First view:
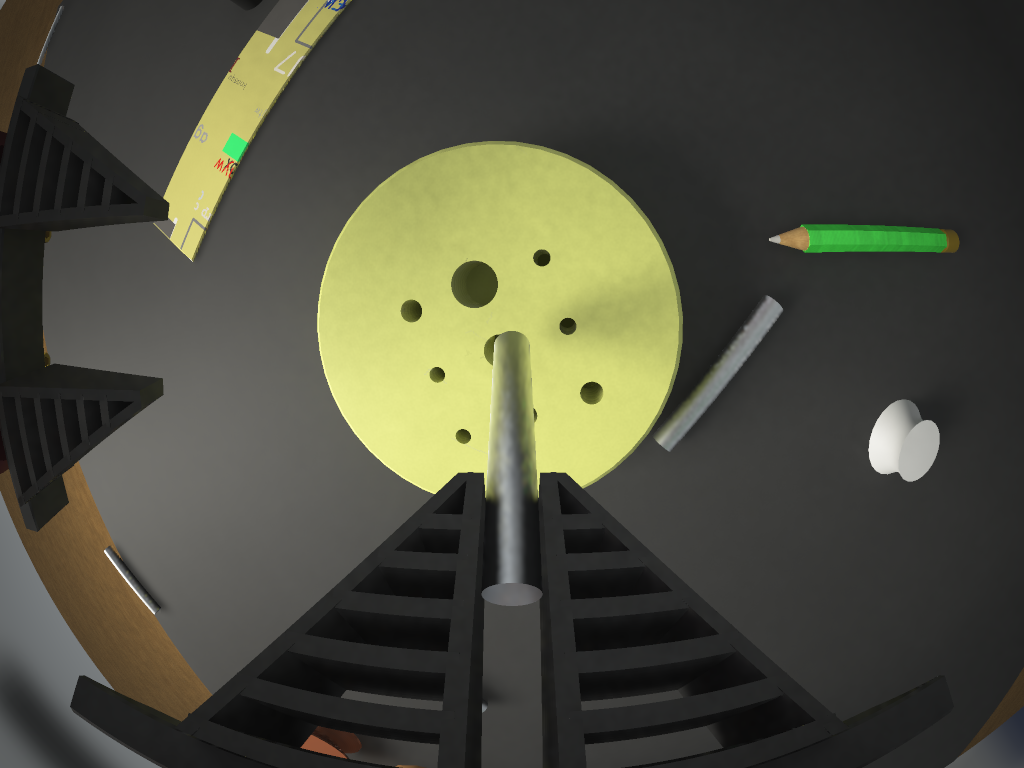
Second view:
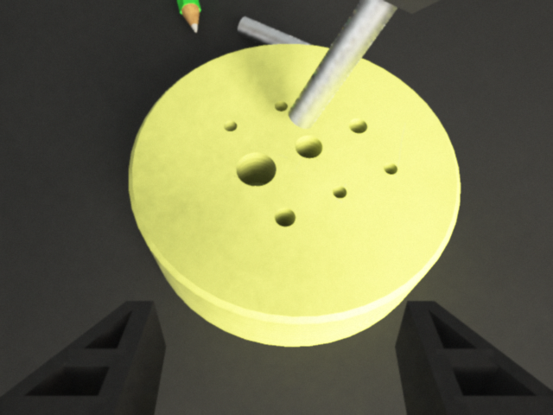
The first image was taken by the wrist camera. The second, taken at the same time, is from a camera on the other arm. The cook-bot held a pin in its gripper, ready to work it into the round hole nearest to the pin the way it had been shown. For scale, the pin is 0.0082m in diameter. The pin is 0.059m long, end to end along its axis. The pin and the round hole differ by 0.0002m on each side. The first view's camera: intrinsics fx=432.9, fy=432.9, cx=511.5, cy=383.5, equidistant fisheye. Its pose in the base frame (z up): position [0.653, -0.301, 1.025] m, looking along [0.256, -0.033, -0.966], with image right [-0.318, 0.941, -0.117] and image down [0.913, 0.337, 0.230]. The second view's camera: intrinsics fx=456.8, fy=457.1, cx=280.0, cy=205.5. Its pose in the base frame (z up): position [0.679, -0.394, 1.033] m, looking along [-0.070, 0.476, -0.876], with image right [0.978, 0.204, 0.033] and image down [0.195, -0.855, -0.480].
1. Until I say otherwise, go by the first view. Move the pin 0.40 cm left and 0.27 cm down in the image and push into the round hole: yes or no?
No. Tilt the pin's rear end 6 degrees left and 26 degrees up in the image, pivoting on its leading end. Then make that move, and slide it straight in.
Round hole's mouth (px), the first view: (500, 351)
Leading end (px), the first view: (512, 345)
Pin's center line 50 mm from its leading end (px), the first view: (512, 539)
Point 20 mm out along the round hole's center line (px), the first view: (486, 366)
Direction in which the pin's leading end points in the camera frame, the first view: [0.00, -0.63, 0.78]
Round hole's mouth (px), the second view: (308, 146)
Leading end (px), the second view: (300, 118)
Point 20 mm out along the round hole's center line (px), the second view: (315, 102)
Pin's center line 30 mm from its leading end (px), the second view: (358, 34)
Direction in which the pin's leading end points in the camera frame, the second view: [-0.45, 0.56, 0.70]
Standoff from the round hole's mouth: 0.90 cm
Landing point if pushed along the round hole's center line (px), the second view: (298, 137)
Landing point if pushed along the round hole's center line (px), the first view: (516, 340)
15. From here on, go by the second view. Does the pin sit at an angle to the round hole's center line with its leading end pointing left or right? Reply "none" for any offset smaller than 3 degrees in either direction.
Left
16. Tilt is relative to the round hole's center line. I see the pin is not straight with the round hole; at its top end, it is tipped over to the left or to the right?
It is tipped to the right.
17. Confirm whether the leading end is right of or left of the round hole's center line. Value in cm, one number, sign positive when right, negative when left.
-0.36
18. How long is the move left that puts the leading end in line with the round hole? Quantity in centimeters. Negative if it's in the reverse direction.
-0.36
